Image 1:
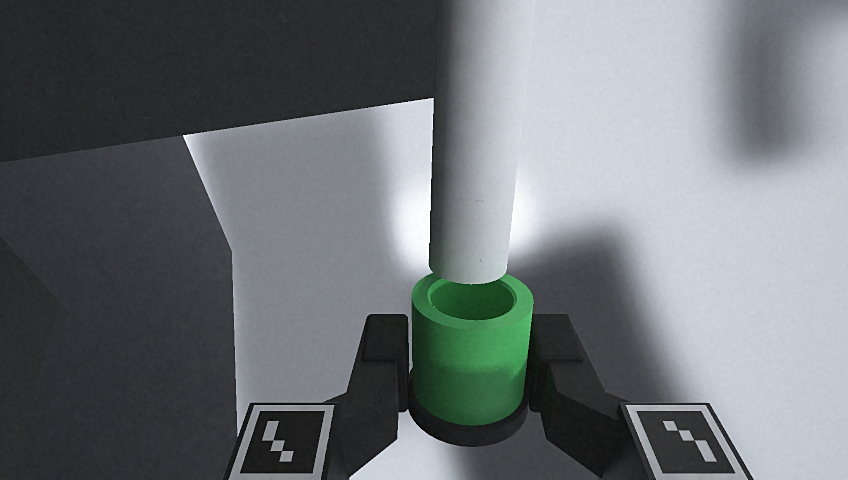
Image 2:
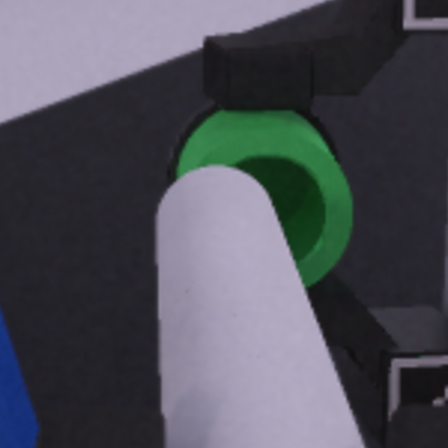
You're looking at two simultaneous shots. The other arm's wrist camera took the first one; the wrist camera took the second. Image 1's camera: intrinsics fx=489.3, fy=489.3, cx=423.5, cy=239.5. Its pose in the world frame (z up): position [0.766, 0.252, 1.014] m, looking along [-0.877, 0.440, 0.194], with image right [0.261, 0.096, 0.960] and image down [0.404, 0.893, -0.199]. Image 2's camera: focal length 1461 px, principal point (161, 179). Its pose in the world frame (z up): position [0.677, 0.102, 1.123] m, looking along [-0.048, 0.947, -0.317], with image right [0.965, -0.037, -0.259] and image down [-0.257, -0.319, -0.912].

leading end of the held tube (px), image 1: (467, 264)
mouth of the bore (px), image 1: (471, 294)
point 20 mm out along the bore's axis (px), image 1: (475, 209)
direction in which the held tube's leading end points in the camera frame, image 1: [-0.02, 0.91, 0.42]
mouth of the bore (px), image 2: (266, 215)
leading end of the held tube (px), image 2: (215, 224)
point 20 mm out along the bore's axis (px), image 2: (278, 251)
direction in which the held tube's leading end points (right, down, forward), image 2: [-0.01, -0.20, 0.98]
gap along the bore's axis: 3.3 mm
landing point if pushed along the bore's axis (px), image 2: (214, 218)
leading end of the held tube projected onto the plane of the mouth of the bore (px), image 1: (466, 277)
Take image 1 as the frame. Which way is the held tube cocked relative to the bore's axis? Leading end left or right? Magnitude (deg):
left, 1°
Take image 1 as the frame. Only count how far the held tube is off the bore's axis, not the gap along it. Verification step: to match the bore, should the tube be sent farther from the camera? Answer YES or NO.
NO
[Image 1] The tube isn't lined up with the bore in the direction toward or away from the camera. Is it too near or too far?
Too far
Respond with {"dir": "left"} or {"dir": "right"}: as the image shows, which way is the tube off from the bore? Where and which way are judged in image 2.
{"dir": "left"}
